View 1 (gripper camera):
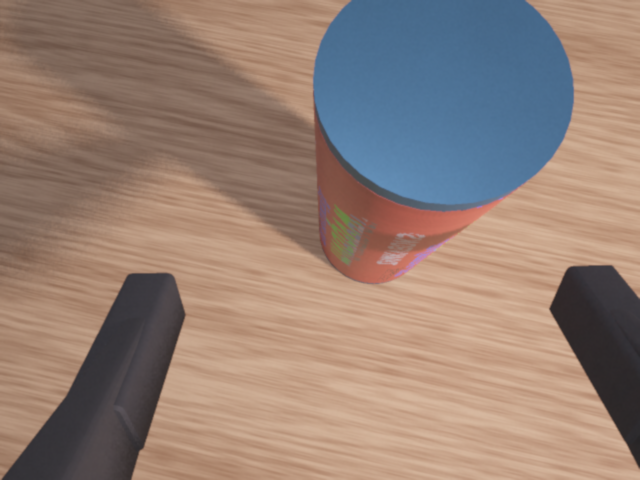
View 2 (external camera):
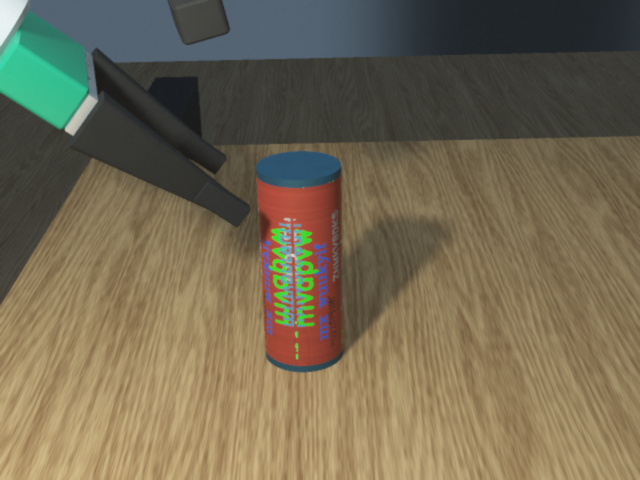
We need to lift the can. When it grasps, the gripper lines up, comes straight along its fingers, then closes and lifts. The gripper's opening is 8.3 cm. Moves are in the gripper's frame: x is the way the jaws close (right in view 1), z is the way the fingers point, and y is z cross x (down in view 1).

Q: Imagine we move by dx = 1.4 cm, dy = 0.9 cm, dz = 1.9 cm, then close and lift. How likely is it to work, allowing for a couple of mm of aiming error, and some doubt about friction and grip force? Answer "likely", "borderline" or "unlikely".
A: unlikely
